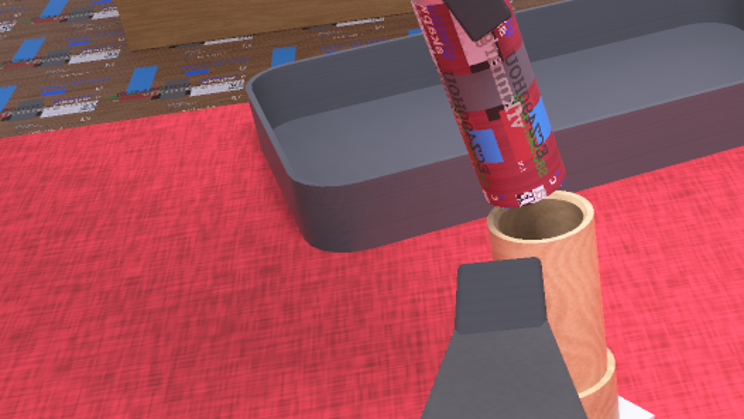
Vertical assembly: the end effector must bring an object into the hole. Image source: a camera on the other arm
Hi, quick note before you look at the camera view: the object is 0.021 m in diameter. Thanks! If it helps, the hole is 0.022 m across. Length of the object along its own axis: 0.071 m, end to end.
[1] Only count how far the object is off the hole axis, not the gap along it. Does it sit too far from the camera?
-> No.

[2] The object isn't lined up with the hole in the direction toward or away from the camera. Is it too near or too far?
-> Too near

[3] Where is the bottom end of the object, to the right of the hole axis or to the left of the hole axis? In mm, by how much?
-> left, 2.7 mm

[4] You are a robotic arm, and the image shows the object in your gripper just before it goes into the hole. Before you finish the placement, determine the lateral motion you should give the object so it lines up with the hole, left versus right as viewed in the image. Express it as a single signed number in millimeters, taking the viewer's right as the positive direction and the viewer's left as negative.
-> +2.7 mm
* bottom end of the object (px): [525, 184]
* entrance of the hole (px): [540, 215]
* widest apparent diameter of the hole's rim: 86 px
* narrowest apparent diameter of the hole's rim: 42 px
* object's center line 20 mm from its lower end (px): [501, 115]
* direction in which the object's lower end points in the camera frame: [0.26, 0.77, 0.58]
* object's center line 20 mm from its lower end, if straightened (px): [516, 110]
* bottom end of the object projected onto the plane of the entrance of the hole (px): [530, 222]
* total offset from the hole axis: 3.8 mm
